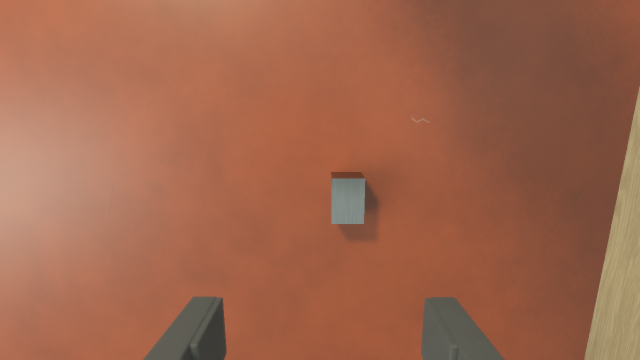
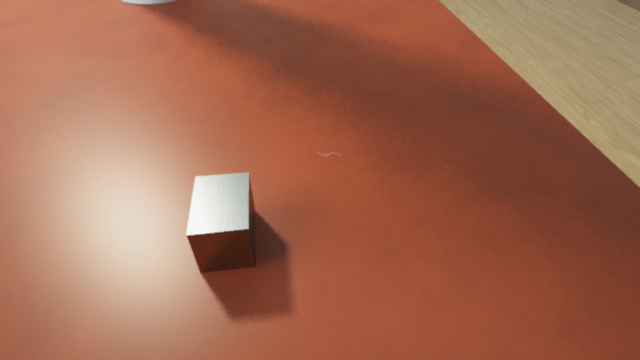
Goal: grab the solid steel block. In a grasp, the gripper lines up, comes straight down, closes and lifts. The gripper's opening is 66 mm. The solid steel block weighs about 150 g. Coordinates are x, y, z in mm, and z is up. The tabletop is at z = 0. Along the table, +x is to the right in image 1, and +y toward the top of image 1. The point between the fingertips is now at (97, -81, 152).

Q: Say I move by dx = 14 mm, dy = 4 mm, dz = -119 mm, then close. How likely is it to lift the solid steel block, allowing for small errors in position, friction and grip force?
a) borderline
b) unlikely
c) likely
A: b
